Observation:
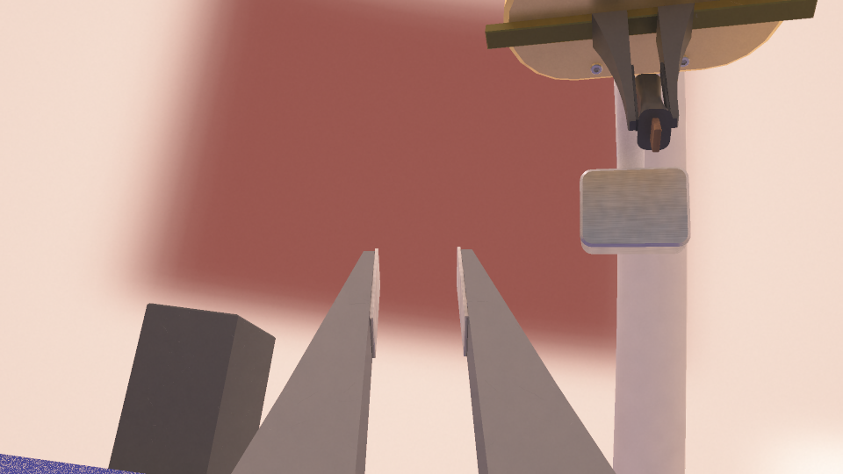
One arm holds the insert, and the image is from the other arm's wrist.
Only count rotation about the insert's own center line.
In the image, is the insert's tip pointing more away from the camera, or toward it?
toward
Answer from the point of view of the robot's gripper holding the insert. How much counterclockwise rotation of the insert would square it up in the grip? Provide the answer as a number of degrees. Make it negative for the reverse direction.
-4
